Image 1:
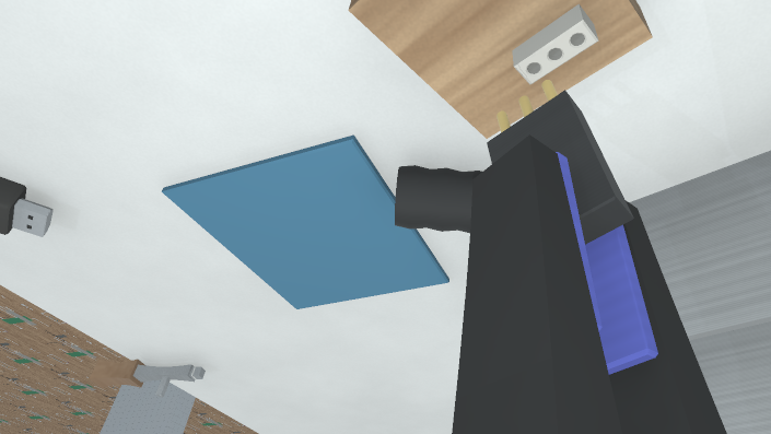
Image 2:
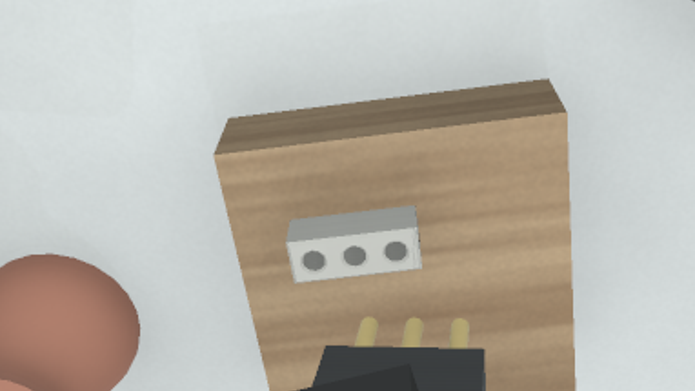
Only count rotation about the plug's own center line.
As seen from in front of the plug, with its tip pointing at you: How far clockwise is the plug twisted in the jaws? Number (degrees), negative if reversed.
-12.1
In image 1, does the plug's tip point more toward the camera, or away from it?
Away
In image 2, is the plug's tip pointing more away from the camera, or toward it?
Away
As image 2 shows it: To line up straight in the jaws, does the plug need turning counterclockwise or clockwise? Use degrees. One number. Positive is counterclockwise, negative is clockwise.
+12.1
